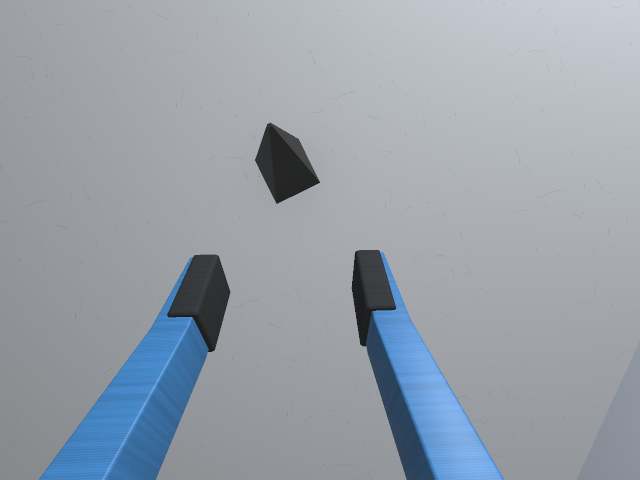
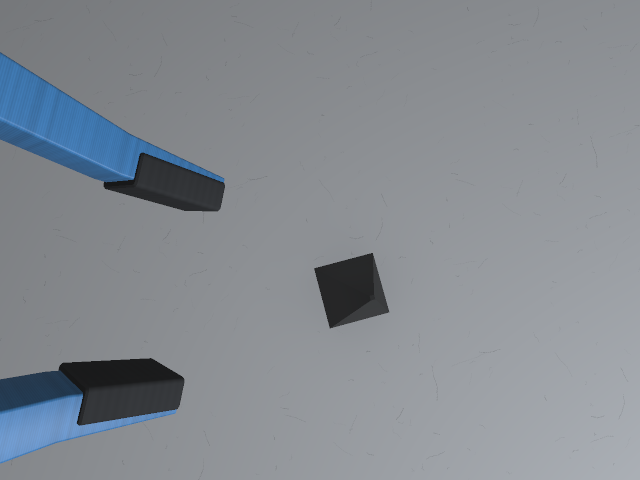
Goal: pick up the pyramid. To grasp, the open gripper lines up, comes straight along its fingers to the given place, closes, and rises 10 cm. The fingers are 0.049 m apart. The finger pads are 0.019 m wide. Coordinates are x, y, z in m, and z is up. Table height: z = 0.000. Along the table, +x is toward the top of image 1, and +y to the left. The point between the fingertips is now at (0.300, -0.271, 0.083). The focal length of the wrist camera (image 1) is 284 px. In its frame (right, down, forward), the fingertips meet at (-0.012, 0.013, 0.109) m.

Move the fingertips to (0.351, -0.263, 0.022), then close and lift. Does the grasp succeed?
Yes.

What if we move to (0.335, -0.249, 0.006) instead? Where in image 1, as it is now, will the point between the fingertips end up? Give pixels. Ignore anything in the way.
(266, 206)

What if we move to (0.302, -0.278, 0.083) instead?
(308, 267)

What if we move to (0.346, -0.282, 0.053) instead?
(317, 171)

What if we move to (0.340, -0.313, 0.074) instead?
(391, 174)
